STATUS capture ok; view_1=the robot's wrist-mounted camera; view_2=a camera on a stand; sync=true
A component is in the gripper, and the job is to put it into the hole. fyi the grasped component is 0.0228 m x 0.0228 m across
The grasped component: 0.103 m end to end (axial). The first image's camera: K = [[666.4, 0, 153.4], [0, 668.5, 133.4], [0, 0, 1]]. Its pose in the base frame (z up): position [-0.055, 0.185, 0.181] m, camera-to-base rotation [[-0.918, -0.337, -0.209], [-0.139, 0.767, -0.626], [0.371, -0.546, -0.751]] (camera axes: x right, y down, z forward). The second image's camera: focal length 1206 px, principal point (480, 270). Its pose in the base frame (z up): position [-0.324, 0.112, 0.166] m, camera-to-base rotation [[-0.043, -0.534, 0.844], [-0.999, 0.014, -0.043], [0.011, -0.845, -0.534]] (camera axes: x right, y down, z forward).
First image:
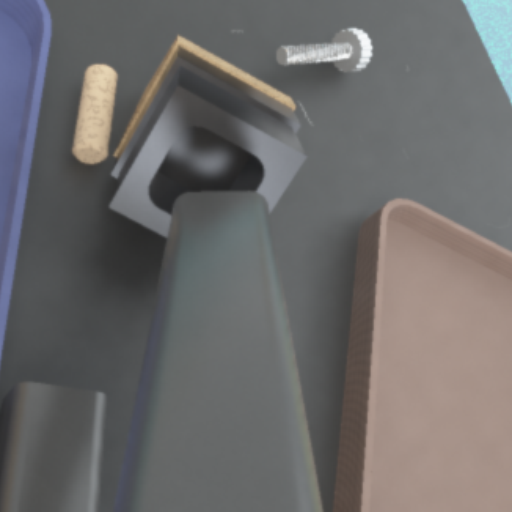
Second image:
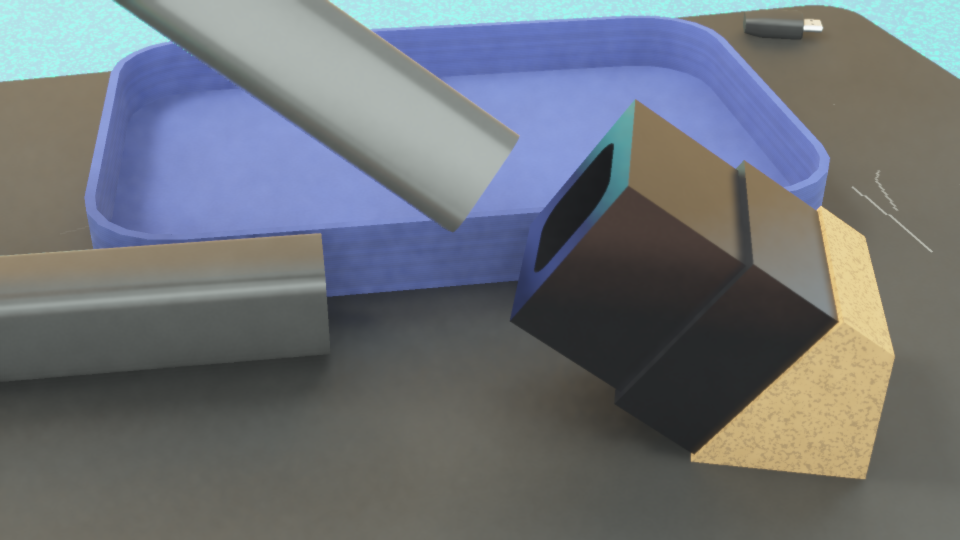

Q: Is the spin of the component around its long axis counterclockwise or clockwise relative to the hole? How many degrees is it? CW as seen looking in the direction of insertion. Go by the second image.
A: counterclockwise, 32°

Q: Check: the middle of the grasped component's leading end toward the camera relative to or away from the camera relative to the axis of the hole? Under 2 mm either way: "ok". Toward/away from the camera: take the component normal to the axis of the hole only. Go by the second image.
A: toward

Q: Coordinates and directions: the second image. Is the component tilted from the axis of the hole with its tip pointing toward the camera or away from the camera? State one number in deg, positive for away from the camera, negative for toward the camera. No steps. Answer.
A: -3

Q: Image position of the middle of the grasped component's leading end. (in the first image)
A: (221, 236)

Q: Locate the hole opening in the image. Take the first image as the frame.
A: (205, 182)

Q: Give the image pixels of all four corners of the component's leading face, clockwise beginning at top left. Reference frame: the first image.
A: (172, 192), (268, 190), (269, 278), (176, 279)

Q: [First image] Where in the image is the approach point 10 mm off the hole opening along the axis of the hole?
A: (206, 196)

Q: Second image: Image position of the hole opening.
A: (574, 207)

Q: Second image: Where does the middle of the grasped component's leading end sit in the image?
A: (481, 183)

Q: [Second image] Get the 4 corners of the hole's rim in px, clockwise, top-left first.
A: (615, 133), (608, 193), (531, 283), (543, 219)

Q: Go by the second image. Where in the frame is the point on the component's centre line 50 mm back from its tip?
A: (269, 36)

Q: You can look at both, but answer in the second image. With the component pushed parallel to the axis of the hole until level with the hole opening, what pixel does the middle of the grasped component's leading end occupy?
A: (560, 235)

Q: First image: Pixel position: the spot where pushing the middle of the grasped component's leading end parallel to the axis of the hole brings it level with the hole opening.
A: (218, 205)
